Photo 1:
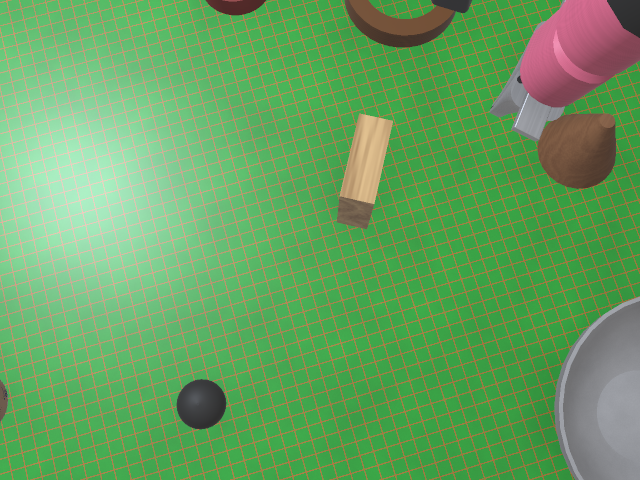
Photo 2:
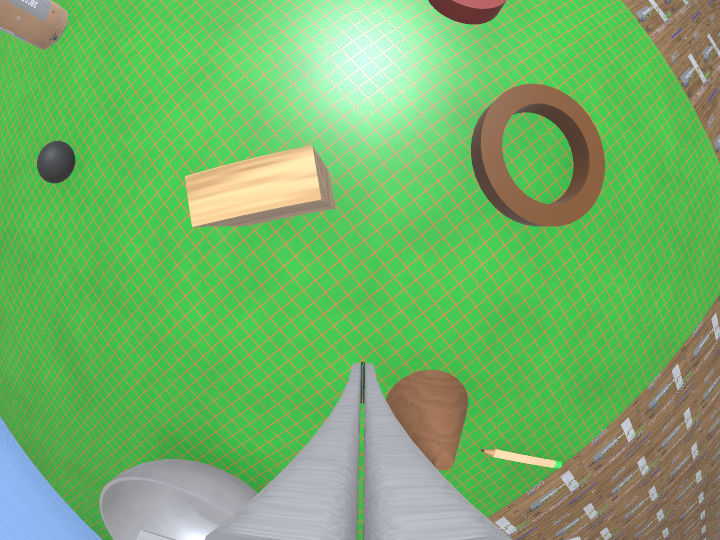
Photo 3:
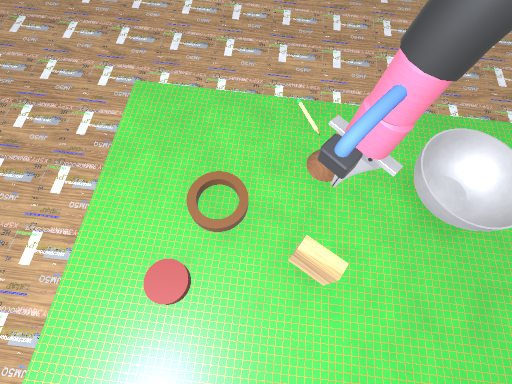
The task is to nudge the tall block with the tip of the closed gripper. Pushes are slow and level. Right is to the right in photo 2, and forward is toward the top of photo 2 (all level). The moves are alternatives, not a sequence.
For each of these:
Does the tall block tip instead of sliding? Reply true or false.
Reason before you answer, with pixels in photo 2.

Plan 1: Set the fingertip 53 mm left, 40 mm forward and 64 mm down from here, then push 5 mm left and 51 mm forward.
Center of mass: [270, 193]
Path: [268, 255] to [260, 164]
The push is 63 mm up, and the edge of the base is 14 mm past the center of mass.
Tipping takes table friction over about 0.2, and most tables have more.
Answer: true

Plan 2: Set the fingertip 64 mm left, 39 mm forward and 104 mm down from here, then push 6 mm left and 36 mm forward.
Center of mass: [270, 193]
Path: [268, 252] to [259, 199]
The push is 23 mm up, and the edge of the base is 15 mm past the center of mass.
Tipping takes table friction over about 0.7, and most tables have less.
Answer: false

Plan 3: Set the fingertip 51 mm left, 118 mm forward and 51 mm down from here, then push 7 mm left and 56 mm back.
Center of mass: [270, 193]
Path: [266, 111] to [252, 215]
The push is 76 mm up, and the edge of the base is 15 mm past the center of mass.
Tipping takes table friction over about 0.2, and most tables have more.
Answer: true

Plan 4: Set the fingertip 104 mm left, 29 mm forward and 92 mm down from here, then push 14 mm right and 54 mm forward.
Center of mass: [270, 193]
Path: [208, 268] to [226, 186]
The push is 35 mm up, and the edge of the base is 27 mm past the center of mass.
Tipping takes table friction over about 0.8, and most tables have less.
Answer: false
